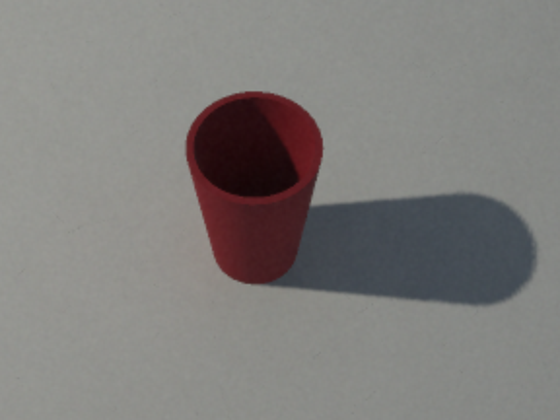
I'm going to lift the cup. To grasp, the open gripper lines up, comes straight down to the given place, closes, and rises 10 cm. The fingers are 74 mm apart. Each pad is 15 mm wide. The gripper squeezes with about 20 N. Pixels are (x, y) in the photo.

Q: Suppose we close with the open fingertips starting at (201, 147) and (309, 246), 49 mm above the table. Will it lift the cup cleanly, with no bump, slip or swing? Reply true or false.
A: true
